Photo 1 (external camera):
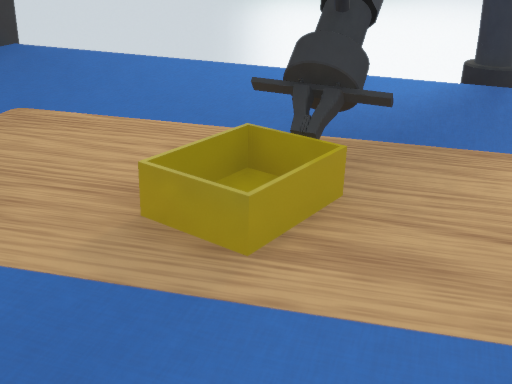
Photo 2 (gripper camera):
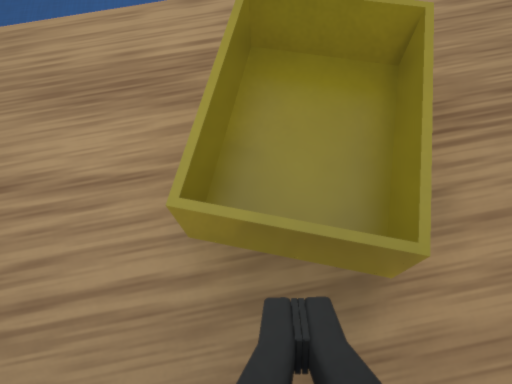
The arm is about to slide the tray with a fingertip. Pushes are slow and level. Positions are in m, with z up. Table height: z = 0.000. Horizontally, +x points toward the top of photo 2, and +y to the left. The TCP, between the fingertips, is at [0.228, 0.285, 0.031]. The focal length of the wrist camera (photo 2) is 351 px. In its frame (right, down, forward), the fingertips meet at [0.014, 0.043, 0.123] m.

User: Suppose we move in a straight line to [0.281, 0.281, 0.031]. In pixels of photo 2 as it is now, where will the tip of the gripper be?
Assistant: [300, 178]

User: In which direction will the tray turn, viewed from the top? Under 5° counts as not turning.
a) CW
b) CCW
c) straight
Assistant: c
